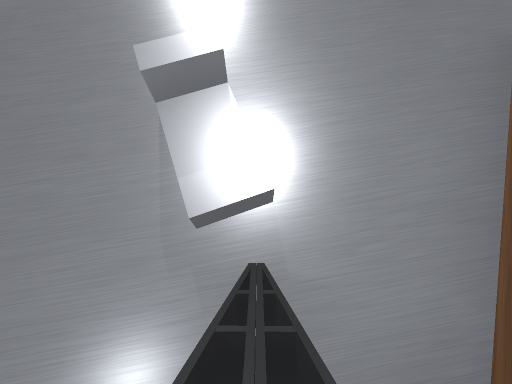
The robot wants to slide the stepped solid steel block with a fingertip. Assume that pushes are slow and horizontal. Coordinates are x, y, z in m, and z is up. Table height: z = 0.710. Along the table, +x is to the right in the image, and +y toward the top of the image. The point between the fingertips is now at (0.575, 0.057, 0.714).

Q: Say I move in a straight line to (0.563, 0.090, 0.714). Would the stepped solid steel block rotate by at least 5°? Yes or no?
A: No
